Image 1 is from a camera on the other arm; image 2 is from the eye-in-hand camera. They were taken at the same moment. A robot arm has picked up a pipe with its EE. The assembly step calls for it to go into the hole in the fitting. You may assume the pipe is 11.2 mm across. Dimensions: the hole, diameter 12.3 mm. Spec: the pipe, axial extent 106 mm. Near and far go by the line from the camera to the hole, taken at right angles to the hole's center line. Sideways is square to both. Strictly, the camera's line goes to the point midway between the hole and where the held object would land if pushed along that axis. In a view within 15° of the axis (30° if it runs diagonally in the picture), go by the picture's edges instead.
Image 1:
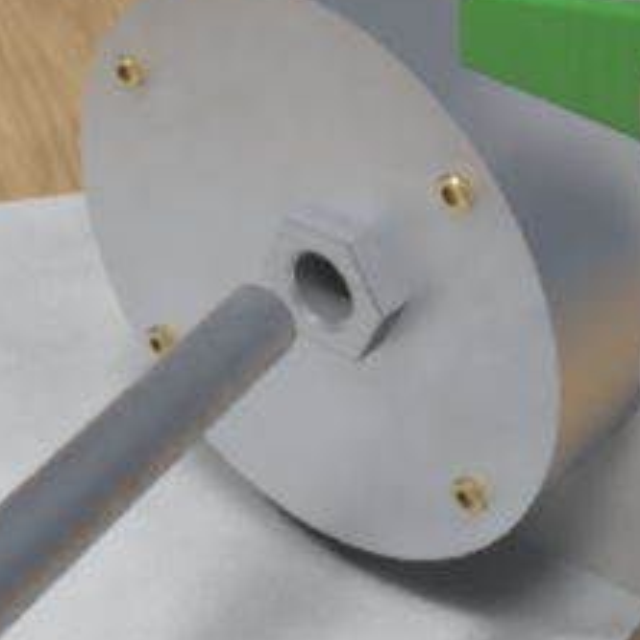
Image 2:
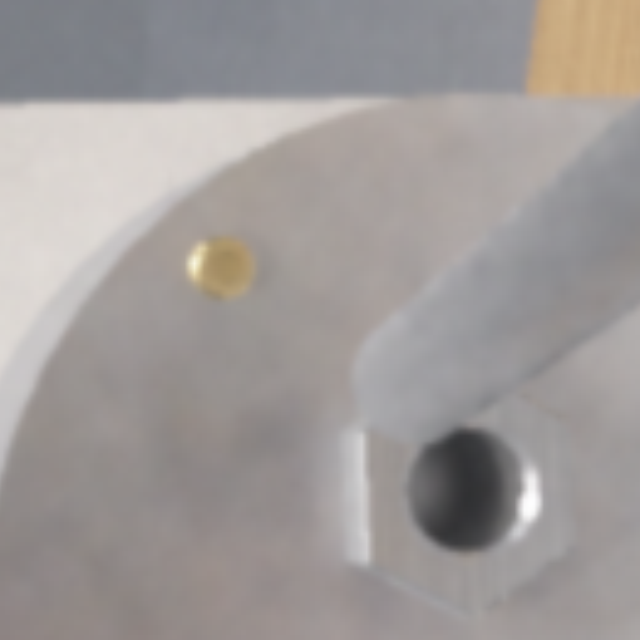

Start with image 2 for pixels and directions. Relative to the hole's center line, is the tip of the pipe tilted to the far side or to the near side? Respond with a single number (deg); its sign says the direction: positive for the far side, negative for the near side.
1
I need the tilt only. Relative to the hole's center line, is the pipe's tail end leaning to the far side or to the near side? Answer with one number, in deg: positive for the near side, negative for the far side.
1
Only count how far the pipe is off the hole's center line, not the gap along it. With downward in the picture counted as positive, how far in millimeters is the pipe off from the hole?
-10.0 mm
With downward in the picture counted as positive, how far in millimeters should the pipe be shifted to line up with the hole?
+10.0 mm
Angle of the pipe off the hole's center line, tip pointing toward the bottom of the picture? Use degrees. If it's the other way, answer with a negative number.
11
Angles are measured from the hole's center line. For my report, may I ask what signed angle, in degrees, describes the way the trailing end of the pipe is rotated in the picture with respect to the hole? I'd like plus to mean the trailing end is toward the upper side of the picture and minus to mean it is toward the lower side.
+11°
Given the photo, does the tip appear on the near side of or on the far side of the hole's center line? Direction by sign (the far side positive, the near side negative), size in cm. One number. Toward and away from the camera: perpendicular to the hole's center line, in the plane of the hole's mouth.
-1.25
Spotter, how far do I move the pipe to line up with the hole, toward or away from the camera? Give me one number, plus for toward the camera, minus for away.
-12.5 mm
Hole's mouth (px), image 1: [319, 291]
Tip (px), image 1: [262, 319]
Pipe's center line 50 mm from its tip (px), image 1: [30, 538]
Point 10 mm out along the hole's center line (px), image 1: [274, 321]
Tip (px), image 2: [413, 381]
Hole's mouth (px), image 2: [469, 490]
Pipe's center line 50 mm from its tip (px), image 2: [596, 240]
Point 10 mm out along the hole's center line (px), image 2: [501, 492]
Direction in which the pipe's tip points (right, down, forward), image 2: [-0.32, 0.30, 0.90]
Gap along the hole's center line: 2.27 cm
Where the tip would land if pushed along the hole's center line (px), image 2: [347, 385]
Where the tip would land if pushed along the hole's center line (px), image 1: [368, 247]
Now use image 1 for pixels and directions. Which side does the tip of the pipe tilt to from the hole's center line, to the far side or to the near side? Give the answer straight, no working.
Far side
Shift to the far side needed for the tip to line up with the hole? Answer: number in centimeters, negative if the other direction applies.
1.60
